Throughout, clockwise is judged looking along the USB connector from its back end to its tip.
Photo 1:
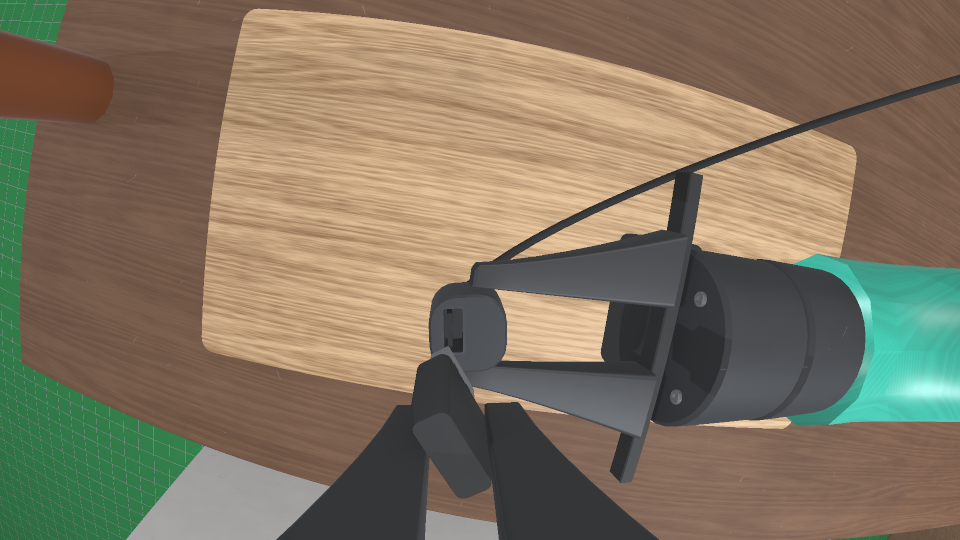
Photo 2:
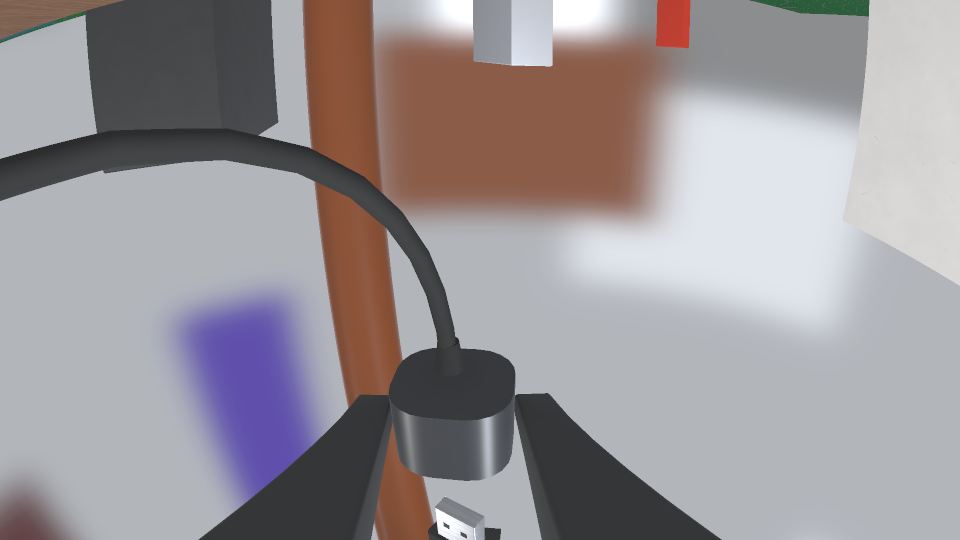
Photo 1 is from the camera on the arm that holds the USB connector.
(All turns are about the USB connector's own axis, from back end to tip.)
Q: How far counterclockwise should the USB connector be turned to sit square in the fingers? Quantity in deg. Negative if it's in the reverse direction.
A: -27
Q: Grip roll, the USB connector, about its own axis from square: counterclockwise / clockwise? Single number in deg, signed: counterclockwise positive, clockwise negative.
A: 27
